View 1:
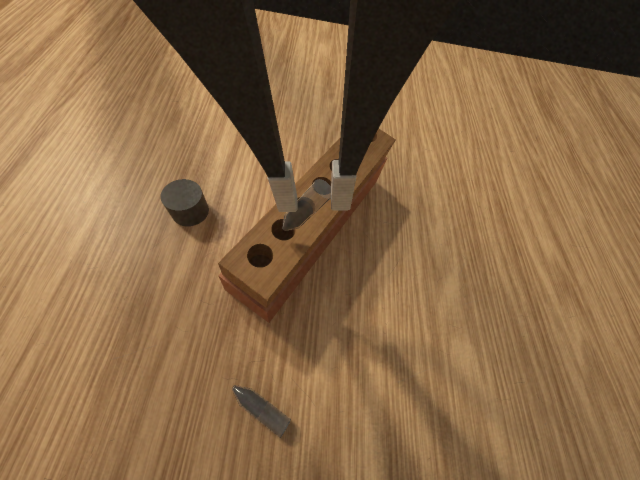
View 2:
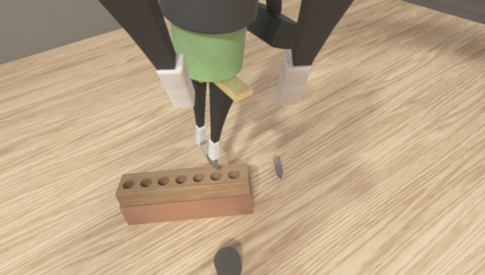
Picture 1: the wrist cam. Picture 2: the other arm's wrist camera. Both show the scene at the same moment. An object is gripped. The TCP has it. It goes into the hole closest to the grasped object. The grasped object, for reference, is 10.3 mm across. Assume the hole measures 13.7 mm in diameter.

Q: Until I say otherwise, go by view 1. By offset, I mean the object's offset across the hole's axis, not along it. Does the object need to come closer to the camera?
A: No.

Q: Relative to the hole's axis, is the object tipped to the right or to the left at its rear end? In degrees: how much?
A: 21.7° right

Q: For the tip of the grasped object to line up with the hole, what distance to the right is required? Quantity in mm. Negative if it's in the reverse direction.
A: -1

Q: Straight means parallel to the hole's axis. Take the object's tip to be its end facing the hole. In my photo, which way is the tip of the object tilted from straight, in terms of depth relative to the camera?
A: Toward the camera
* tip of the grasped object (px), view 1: [284, 228]
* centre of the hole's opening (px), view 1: [283, 229]
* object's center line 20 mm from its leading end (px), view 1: [303, 209]
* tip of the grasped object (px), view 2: [217, 169]
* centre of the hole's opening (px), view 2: [216, 176]
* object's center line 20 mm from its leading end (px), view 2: [210, 155]
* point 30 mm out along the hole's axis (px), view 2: [212, 156]
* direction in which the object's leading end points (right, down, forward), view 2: [0.39, 0.84, 0.36]
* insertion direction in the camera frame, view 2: [0.08, 0.78, 0.62]
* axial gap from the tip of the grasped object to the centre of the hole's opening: 8 mm
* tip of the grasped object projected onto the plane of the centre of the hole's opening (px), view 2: [218, 174]
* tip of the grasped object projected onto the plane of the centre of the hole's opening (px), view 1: [283, 234]

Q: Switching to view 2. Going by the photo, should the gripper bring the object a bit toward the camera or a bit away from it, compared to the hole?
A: A bit toward the camera, 2 mm.

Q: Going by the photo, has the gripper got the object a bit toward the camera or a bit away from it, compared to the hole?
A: A bit away from the camera, 2 mm.
